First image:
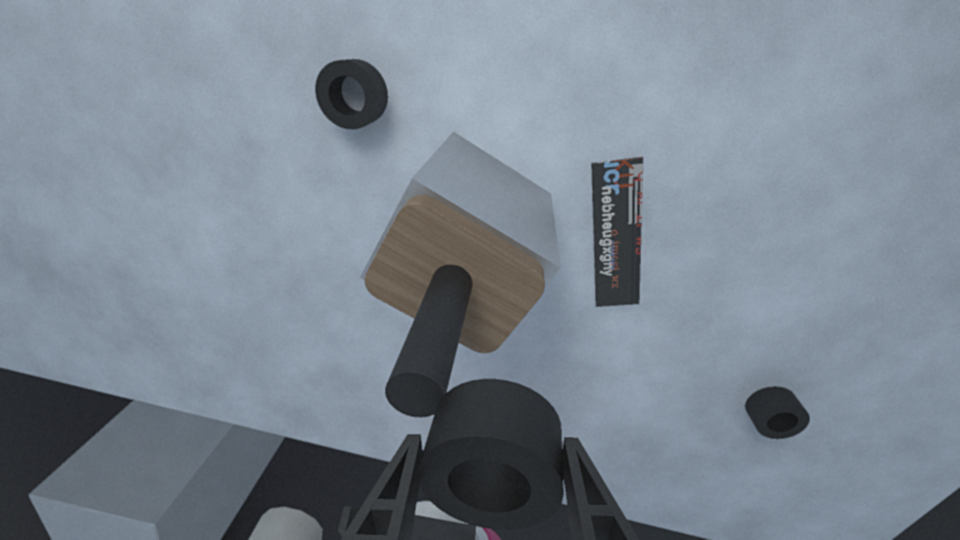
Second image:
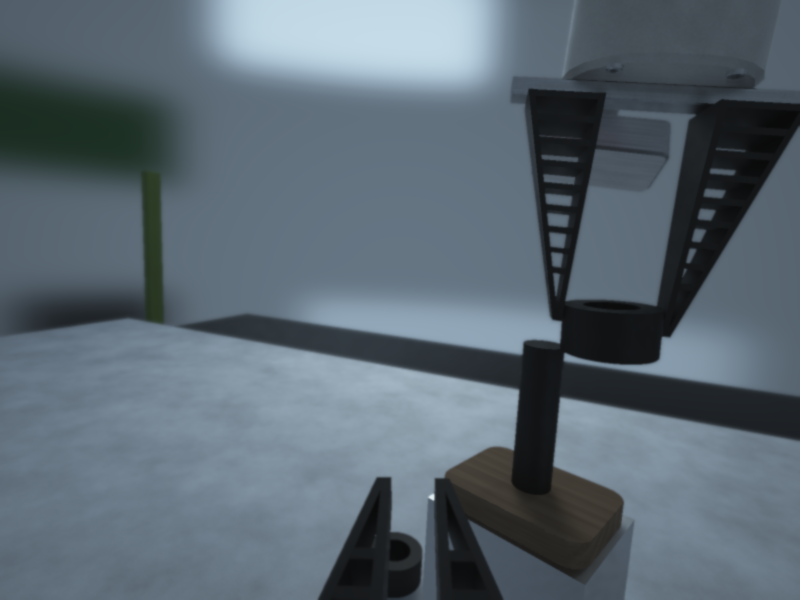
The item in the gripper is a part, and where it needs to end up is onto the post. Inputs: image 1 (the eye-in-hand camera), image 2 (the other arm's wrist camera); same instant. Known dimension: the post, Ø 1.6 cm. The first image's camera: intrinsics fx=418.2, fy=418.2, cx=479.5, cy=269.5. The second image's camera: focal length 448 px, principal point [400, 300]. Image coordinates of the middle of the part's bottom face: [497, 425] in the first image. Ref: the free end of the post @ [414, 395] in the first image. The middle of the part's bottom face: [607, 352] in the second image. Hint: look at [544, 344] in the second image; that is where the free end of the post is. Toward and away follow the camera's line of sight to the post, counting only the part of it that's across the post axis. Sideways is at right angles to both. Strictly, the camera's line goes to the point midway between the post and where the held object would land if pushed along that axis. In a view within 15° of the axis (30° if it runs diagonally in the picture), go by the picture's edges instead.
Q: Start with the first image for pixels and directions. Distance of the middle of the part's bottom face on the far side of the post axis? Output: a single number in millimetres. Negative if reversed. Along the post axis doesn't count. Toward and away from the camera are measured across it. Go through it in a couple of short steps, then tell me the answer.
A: The first image: leading end at [497, 425], post at [414, 395]
The second image: leading end at [607, 352], post at [544, 344]
Let g be the gap along the axis, d the offset away from the first image's camera, and s the offset to the right in the first image
s ≈ 22.8 mm
In the first image it looks 0.8 mm out along the axis: 0.74 g + 0.67 d - 0.09 s = 0.8
In the second image it looks -0.3 mm out along the axis: 0.98 g - 0.21 d - 0.01 s = -0.3
Solving: g = 0.7 mm, d = 3.5 mm
=> 3.5
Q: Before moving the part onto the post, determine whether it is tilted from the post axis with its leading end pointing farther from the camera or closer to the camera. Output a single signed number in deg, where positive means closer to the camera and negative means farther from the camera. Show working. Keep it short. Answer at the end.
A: If it were straight, the part would be seen about 49° from end-on
It's seen about 50° from end-on
Its tail end leans 50 - 49 = 1° farther from the camera, so its leading end points closer to the camera
=> 1
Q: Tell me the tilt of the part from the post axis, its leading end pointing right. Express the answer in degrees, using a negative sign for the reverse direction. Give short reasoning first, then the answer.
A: Leading end at [497, 425]
10 mm back along its center line: [492, 458]
If it were straight, that would be at [494, 458]
The difference has a component of 1.3 px left
At about 4.12 px/mm, that's 1.3 / 4.12 = 0.3 mm
Its tail end leans asin(0.3 / 10) = 2° that way, so its leading end points right
=> 2
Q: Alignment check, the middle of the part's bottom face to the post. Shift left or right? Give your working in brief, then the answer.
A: Leading end at [497, 425], post at [414, 395]
Gap along the axis ≈ 0.8 mm
Pushed straight on, it lands at [497, 423]
Its miss has a component of 86.6 px right
Scale that way ≈ 3.79 px/mm
Offset = 86.6 / 3.79 = 22.8 mm
=> left
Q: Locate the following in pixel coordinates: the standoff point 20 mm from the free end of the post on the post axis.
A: [392, 462]
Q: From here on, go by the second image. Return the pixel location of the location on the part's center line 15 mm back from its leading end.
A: [610, 312]
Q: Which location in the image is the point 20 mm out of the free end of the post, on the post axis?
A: [548, 294]
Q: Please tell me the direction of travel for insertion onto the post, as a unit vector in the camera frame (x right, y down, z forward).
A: [-0.05, 0.99, 0.14]
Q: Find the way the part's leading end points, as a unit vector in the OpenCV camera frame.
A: [-0.01, 0.99, 0.14]
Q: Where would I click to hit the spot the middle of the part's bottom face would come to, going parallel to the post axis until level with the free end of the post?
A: [607, 354]
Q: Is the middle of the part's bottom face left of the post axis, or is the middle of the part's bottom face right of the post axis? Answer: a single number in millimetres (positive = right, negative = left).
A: 22.8
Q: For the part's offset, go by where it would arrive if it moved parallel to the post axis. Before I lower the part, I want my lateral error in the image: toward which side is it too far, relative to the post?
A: The right.
